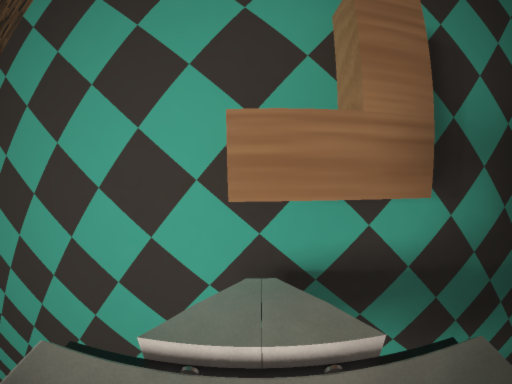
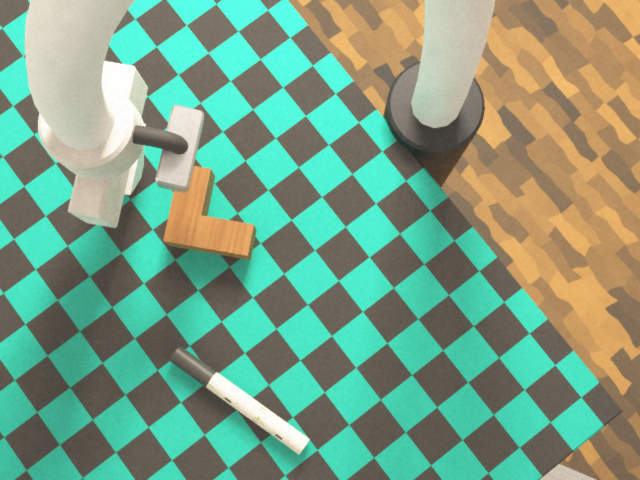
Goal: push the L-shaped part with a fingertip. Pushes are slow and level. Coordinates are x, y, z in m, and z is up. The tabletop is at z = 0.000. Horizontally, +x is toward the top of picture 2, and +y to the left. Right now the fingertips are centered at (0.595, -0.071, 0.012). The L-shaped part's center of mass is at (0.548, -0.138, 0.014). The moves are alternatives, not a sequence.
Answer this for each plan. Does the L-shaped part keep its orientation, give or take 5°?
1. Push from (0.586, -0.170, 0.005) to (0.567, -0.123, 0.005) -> No.
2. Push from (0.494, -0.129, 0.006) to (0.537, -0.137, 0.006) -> Yes.
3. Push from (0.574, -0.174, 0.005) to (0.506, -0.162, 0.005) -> No.
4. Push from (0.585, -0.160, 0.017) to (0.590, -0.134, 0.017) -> No.
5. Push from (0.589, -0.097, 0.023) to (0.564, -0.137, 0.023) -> No.
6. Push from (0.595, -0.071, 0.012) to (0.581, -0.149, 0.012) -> No.
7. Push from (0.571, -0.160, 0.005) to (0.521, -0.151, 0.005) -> No.
